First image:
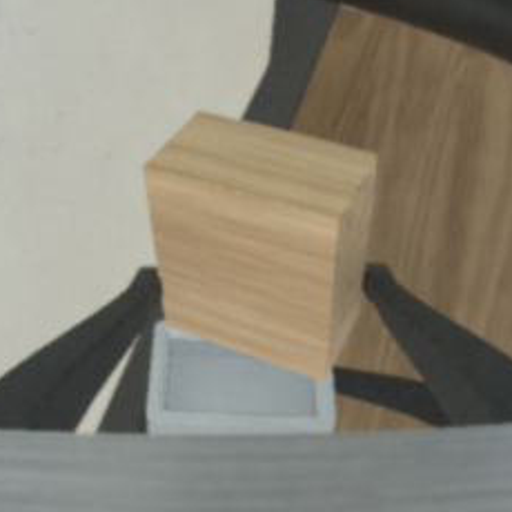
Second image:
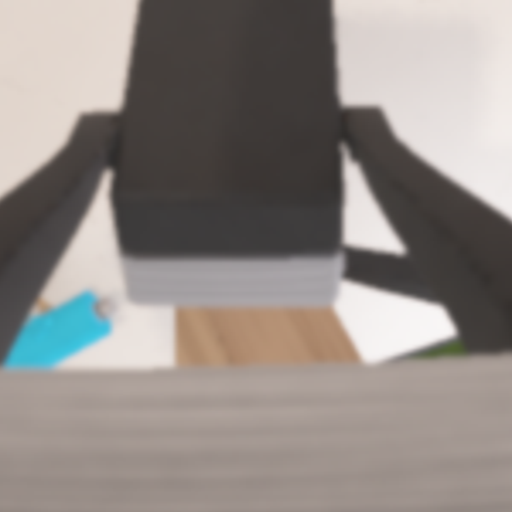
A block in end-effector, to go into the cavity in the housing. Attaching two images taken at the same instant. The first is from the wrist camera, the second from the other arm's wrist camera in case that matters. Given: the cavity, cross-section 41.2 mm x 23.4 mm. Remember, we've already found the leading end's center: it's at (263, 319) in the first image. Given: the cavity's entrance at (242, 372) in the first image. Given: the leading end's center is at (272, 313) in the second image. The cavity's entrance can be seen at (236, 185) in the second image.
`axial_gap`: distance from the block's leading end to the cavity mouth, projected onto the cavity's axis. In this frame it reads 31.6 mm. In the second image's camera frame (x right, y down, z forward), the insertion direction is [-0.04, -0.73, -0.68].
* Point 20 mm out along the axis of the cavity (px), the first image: (247, 329)
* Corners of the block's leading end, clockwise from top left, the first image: (210, 265), (359, 313), (324, 382), (166, 325)
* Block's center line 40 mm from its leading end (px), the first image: (261, 185)
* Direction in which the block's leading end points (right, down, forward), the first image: [0.02, 0.72, 0.69]
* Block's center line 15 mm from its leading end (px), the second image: (266, 351)
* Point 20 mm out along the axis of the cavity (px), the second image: (240, 262)
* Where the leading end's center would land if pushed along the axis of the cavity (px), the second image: (269, 197)
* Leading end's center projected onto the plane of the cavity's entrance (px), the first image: (252, 389)
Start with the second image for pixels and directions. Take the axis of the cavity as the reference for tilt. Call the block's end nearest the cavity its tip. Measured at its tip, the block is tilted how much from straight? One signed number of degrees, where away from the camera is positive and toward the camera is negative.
-6.1°
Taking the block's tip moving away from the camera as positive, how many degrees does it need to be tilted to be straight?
6.1°
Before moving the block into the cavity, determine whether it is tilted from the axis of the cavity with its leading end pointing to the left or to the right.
Right
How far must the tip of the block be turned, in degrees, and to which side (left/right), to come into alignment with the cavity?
4.7 degrees, left
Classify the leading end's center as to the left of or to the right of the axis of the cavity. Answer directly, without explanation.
Right
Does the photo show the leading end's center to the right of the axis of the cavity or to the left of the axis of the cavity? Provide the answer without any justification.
Right
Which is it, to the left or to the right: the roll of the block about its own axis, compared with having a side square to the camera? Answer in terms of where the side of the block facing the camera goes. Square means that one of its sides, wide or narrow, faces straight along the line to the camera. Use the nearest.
Right
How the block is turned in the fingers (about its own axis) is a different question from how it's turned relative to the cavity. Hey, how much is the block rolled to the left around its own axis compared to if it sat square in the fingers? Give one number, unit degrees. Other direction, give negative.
-25.6
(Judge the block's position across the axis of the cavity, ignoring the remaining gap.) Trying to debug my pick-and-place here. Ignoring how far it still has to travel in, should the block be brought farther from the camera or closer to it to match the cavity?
Farther
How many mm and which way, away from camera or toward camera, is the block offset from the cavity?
3.1 mm toward the camera.
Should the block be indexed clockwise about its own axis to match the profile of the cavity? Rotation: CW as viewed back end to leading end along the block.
No
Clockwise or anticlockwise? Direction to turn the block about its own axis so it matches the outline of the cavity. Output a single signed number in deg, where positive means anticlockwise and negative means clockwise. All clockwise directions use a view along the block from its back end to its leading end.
25.6
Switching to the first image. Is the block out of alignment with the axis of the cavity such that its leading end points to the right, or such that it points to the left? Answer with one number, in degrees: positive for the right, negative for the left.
6.4
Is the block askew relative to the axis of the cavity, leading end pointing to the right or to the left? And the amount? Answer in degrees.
Right, 6.4 degrees
